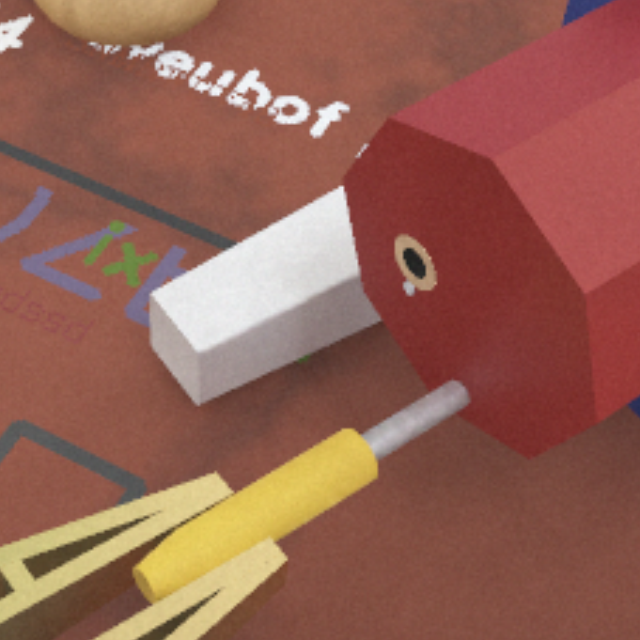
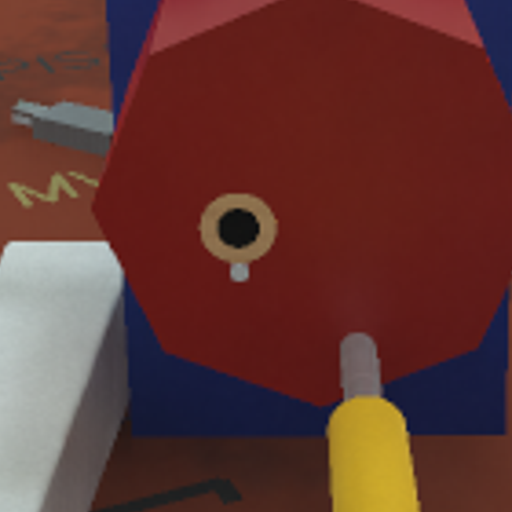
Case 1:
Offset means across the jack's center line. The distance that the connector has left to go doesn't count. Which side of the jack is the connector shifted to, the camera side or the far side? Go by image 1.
The far side, 7.1 mm.
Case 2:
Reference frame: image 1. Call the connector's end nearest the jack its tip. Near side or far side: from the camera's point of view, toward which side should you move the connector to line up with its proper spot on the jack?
Near side
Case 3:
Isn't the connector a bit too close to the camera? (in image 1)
No
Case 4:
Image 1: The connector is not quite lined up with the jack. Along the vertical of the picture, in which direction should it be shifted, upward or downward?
Upward
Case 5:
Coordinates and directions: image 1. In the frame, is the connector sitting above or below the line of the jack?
Below
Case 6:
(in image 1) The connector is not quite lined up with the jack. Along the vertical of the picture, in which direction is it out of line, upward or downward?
Downward
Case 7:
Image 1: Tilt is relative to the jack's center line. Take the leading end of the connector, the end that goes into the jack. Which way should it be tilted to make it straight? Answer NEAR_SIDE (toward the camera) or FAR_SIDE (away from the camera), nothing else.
NEAR_SIDE
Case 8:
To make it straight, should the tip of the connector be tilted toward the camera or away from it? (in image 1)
The tip should be tilted 2° toward the camera.
